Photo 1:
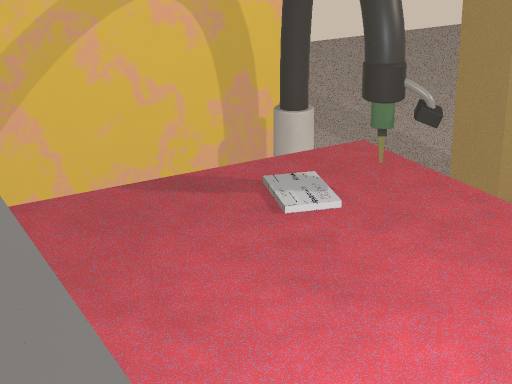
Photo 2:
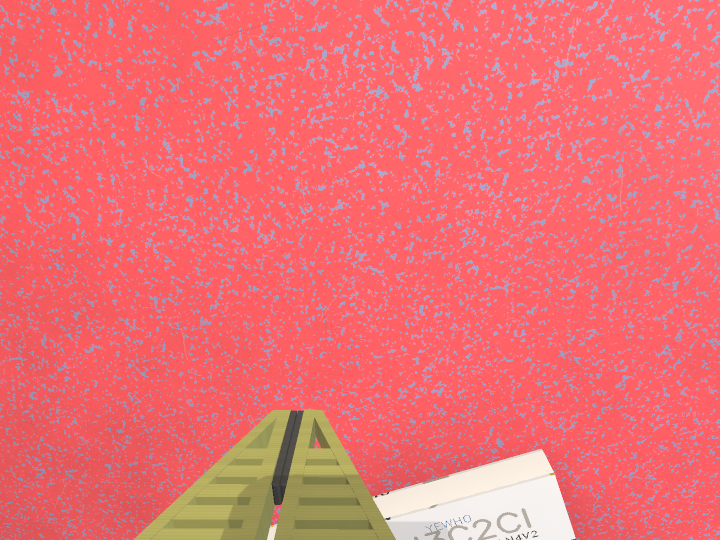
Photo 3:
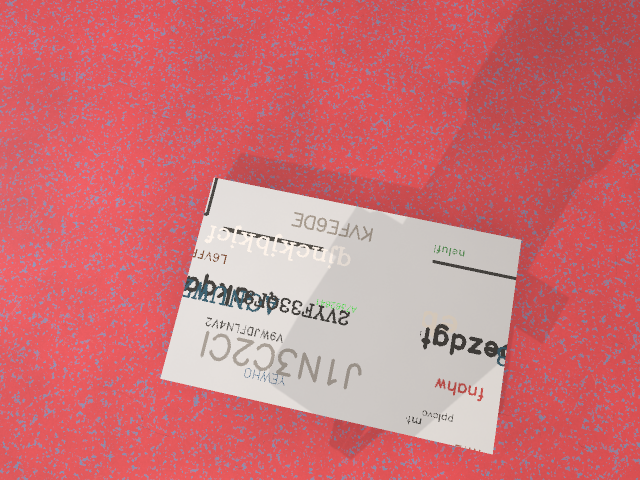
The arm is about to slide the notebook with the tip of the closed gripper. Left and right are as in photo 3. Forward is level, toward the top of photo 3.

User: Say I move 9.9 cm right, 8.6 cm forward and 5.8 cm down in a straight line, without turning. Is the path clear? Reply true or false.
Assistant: false
